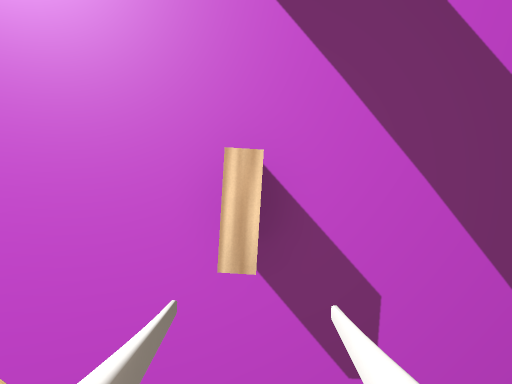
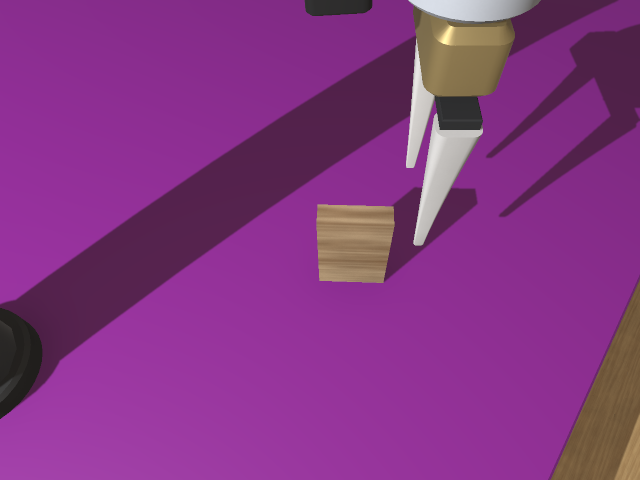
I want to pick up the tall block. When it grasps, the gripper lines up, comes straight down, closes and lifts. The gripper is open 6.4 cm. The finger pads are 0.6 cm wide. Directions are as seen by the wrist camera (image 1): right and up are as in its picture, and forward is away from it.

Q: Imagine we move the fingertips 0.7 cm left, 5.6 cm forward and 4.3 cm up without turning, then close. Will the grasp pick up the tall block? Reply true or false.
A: true
